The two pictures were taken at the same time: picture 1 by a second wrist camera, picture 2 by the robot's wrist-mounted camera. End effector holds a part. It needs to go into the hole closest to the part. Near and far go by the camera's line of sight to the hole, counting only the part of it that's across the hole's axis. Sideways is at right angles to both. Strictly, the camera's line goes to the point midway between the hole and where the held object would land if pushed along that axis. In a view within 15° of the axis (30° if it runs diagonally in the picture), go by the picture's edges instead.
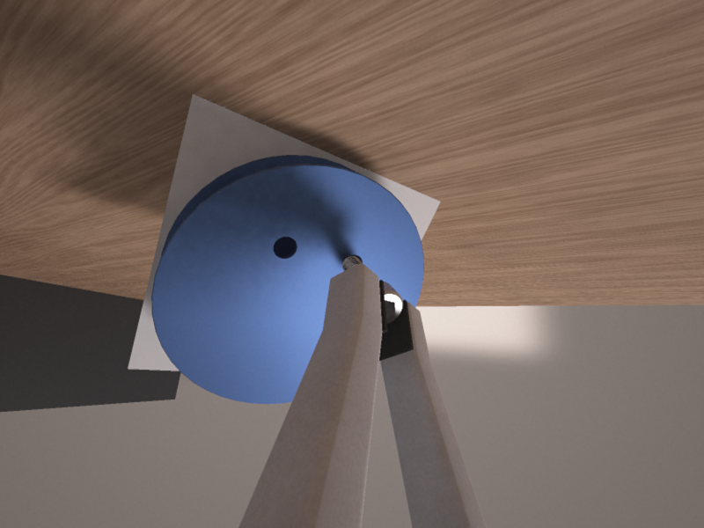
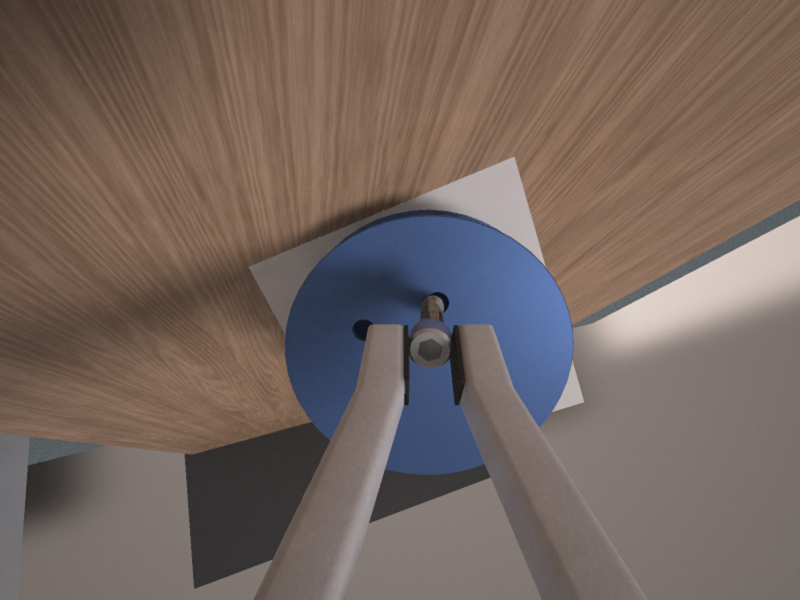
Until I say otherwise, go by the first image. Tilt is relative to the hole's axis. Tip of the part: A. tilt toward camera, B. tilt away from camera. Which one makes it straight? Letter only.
A

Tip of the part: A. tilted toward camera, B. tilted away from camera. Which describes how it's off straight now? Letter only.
B

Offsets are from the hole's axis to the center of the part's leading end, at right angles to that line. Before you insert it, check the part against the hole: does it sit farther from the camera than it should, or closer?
Closer

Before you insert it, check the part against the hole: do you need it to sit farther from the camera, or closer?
Farther

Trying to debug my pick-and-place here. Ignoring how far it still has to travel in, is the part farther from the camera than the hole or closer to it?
Closer
